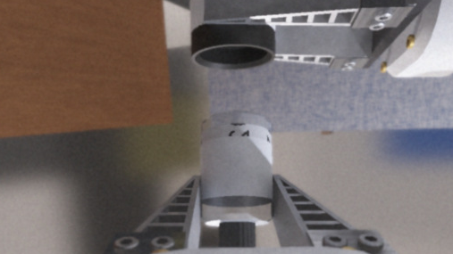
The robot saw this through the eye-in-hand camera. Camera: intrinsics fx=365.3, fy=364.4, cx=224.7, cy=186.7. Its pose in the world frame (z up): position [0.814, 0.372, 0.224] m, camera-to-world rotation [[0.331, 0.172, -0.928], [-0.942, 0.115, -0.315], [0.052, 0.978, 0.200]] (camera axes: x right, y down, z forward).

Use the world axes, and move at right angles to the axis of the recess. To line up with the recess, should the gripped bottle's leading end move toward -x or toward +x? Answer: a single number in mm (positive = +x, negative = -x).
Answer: -14.1
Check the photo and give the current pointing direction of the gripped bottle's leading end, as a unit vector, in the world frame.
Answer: [-0.36, -0.17, -0.92]
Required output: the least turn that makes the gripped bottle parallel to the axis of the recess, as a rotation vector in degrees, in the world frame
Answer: [5, -13, 0]
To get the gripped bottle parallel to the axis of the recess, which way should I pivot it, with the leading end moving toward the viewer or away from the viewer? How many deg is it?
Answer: Toward, 14.1°
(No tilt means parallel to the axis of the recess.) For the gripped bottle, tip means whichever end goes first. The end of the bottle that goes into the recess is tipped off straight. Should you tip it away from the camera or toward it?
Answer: toward
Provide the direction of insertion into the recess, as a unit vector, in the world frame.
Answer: [-0.14, -0.08, -0.99]
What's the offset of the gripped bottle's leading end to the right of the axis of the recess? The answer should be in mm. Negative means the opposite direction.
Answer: 0.3
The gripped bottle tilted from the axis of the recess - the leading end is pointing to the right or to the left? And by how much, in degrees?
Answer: Right, 0.4°
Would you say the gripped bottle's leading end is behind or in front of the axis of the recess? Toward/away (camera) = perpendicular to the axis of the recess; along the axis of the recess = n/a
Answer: In front
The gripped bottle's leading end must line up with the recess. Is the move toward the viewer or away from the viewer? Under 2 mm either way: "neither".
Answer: Away
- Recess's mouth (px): [233, 58]
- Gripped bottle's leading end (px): [235, 121]
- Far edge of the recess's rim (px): [233, 68]
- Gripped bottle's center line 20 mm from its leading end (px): [236, 169]
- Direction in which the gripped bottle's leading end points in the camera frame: [-0.01, -0.98, 0.20]
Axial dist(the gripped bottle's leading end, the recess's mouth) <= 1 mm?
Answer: No
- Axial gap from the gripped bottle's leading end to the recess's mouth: 29.8 mm
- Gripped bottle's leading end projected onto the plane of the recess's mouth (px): [233, 47]
